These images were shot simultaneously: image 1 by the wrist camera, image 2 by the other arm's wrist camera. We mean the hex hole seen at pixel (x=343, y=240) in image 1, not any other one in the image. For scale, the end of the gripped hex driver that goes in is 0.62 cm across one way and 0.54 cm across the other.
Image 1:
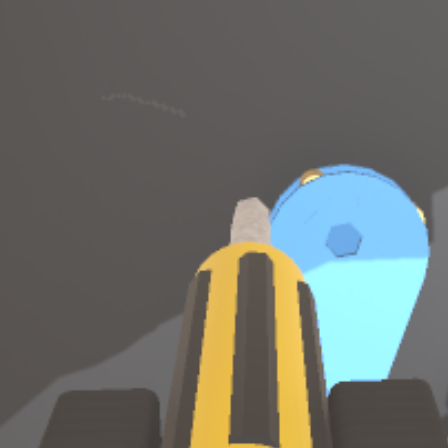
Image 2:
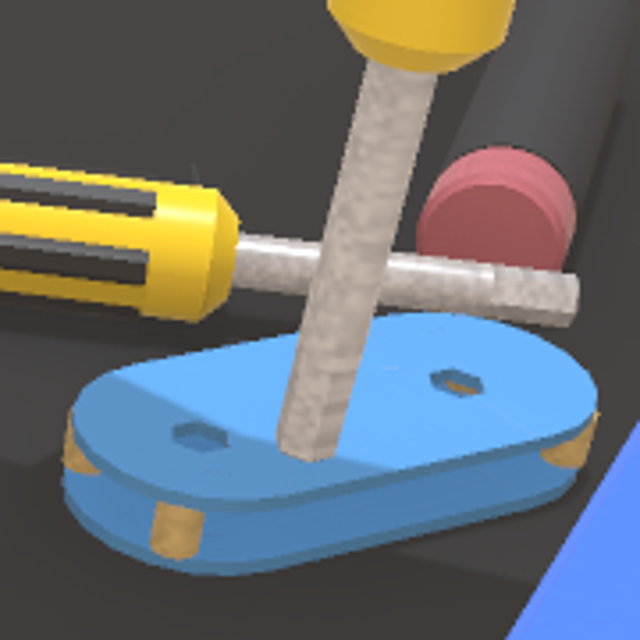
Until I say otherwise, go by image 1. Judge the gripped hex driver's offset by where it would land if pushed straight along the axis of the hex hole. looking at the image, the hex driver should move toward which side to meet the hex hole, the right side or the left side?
the right side
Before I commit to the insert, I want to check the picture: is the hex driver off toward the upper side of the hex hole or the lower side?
It's off toward the upper side in the picture.
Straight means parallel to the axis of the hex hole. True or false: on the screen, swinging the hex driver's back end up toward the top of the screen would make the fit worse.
False
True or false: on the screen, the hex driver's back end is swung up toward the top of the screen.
False
